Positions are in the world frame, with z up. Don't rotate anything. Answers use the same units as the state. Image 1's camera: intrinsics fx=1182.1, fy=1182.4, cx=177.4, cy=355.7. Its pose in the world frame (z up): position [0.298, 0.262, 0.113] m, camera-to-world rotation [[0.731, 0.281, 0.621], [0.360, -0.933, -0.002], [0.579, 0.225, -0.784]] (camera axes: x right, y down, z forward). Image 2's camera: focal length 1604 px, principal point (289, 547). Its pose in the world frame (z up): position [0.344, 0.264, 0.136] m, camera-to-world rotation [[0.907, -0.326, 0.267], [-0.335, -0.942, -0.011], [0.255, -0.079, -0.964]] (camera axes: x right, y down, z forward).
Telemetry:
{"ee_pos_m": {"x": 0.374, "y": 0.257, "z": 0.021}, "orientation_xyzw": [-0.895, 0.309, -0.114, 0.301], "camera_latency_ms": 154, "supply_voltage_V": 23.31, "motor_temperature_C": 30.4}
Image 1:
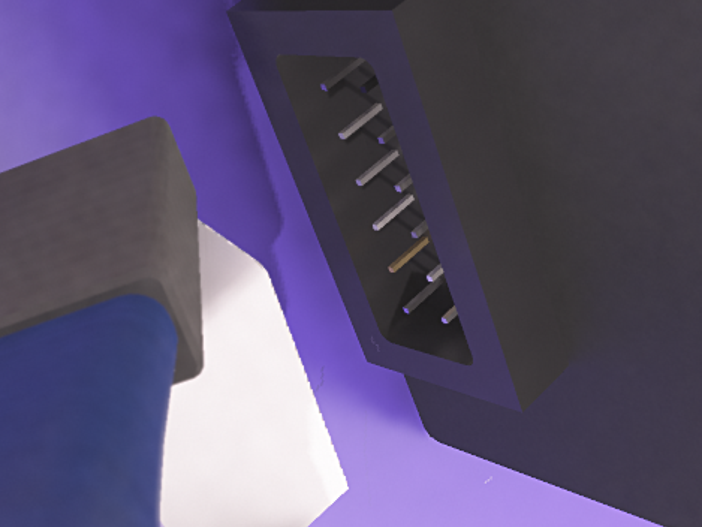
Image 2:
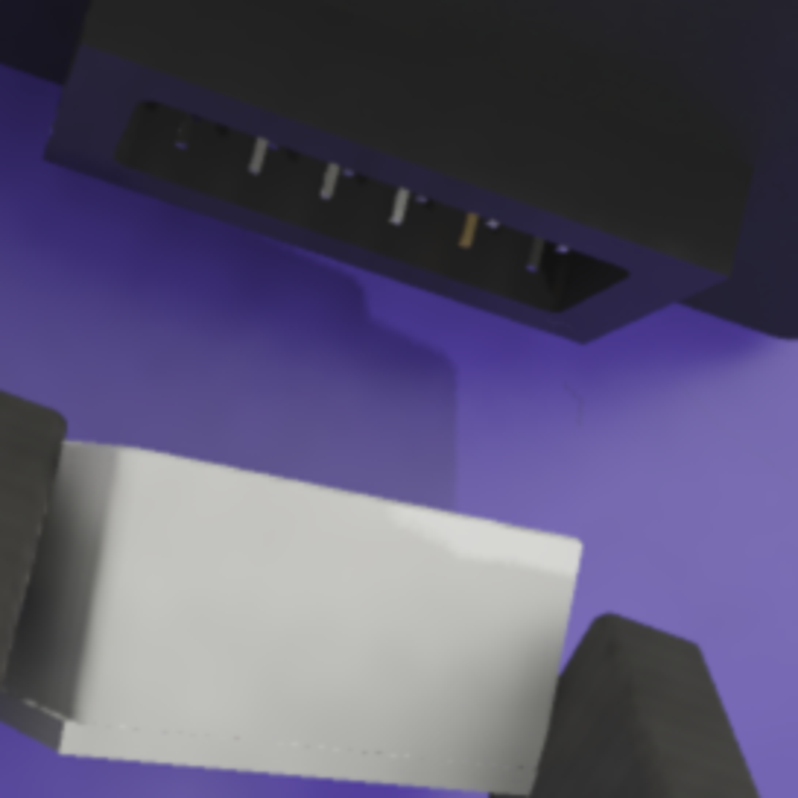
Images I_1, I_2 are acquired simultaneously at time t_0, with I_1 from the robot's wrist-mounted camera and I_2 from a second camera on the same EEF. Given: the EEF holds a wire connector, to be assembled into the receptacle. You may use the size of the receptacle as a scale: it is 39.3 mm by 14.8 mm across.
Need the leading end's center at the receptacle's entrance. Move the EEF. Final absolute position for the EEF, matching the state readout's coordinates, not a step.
{"x": 0.386, "y": 0.276, "z": 0.016}
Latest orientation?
[-0.895, 0.309, -0.114, 0.301]
